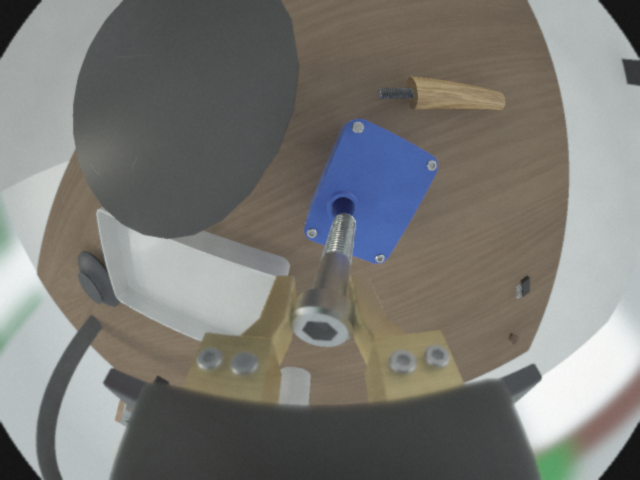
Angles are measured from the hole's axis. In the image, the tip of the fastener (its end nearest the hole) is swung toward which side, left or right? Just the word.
right

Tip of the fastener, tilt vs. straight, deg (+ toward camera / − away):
2°

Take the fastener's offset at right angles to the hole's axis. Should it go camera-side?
Yes.

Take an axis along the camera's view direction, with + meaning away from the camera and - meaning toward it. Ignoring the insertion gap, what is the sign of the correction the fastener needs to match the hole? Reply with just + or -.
-

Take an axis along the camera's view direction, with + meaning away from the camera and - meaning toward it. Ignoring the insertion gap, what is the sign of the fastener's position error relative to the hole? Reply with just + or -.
+
